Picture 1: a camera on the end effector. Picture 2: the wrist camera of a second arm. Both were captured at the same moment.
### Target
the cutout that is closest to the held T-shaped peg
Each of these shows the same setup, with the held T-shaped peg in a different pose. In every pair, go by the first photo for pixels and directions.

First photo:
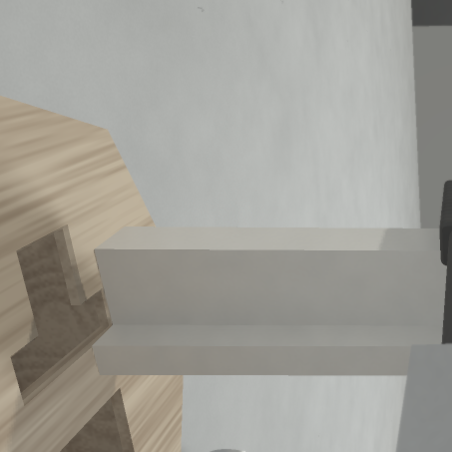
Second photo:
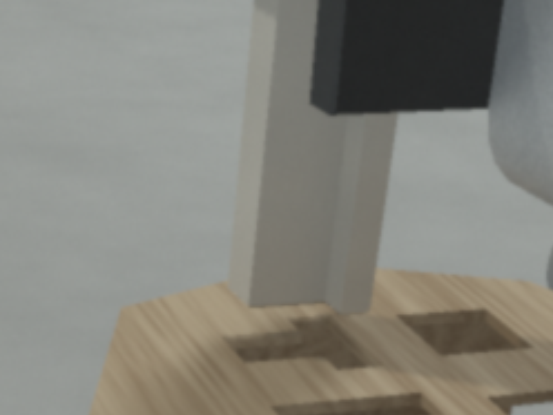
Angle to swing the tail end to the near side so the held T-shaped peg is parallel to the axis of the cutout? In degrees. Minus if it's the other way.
+1

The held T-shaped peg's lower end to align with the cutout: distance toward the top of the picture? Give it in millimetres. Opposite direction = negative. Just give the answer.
-2.0

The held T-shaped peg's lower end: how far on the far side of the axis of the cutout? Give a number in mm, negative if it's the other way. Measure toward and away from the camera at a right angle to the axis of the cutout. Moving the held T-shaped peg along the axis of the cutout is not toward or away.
+5.4

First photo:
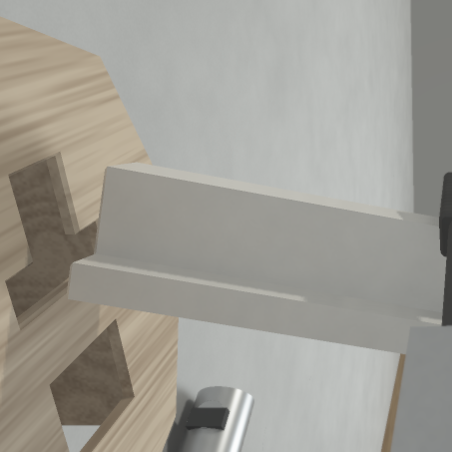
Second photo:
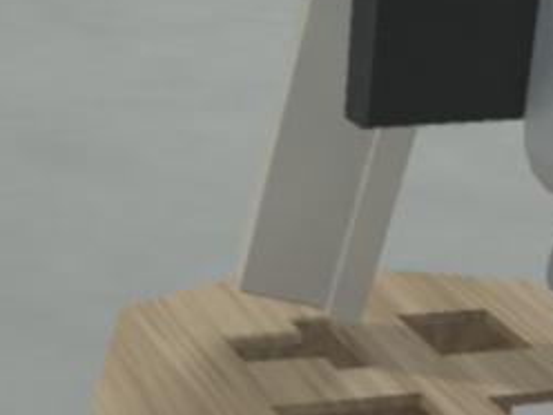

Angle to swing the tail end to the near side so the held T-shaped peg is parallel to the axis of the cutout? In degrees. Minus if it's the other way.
+4

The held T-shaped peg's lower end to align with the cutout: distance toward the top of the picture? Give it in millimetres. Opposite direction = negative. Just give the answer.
-1.4

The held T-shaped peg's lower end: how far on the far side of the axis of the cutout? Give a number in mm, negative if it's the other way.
+2.7

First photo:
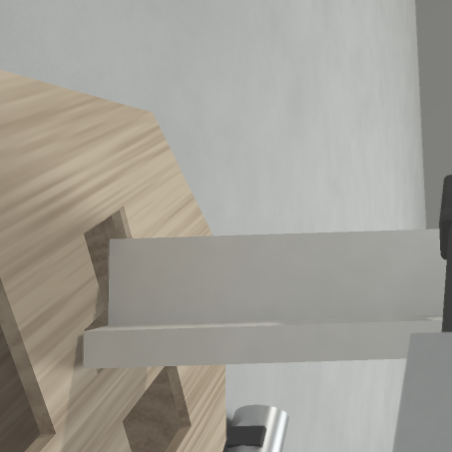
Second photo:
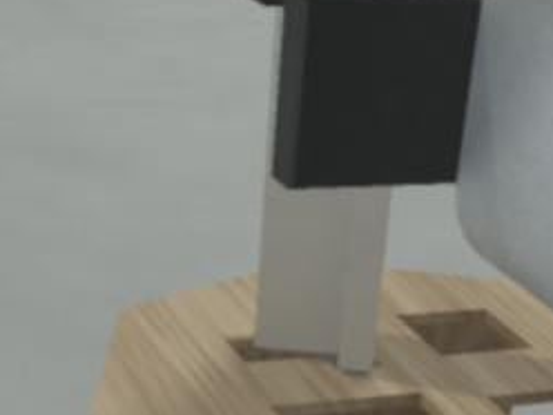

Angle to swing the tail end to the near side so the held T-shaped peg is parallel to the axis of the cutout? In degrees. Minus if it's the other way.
-1

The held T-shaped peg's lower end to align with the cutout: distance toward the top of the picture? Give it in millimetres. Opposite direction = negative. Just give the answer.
+3.6

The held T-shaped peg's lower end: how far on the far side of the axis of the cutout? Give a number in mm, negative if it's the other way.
-0.1

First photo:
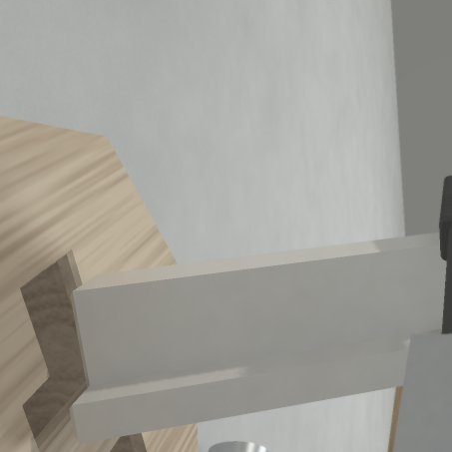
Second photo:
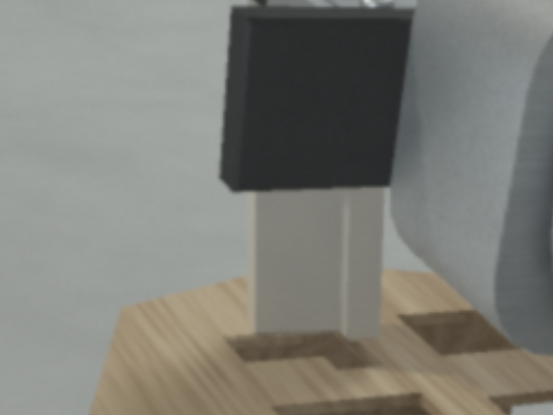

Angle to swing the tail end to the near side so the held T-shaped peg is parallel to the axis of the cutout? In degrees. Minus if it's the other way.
+8

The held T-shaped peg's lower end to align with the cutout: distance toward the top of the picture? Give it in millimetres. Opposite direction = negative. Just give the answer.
+2.0

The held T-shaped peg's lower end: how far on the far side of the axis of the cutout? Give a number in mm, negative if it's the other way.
+2.2
